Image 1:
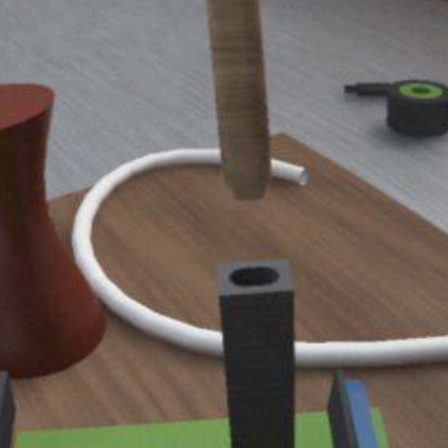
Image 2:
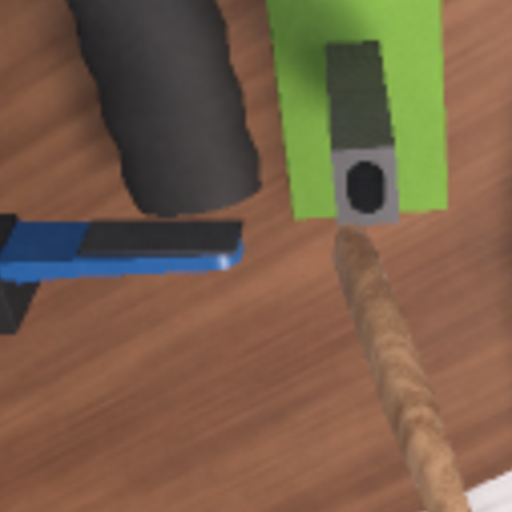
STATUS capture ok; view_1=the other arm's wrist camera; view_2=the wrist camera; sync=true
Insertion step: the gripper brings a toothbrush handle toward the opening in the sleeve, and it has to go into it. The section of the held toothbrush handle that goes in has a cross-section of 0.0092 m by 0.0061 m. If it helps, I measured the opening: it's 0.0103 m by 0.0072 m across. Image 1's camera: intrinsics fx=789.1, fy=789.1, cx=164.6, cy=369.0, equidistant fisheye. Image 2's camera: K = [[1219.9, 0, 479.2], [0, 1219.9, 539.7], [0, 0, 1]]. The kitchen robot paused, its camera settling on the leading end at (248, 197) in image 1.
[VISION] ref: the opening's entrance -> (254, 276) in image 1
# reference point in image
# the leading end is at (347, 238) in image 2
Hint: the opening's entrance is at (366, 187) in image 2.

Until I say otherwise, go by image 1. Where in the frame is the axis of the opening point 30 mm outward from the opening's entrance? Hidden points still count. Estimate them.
(245, 140)

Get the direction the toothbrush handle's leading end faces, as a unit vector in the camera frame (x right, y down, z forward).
[0.11, 0.85, 0.52]

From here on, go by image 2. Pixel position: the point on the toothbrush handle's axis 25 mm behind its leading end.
(374, 309)

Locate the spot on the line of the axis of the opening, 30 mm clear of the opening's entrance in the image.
(373, 265)

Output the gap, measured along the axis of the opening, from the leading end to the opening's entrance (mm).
20.2

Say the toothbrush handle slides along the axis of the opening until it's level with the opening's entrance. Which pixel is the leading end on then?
(343, 187)

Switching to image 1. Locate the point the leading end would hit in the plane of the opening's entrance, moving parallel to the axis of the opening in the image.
(254, 287)

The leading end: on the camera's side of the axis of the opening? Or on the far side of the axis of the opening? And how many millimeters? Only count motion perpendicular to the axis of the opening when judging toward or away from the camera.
4.1 mm to the camera's side

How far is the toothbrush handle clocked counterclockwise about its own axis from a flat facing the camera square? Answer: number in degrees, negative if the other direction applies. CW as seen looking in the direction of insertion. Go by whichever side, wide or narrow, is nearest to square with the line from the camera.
-10.8

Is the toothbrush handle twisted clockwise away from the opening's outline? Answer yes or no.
Yes

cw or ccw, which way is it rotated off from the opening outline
cw

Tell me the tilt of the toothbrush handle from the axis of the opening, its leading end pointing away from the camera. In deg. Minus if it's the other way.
-7.9

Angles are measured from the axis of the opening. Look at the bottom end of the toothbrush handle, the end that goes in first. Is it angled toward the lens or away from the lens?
toward

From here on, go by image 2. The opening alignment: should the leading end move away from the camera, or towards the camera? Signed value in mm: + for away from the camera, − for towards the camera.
0.3
